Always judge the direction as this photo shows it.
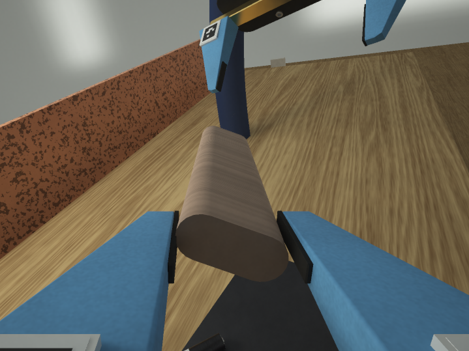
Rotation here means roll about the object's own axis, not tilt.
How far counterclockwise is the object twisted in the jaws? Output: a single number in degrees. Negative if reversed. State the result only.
-19
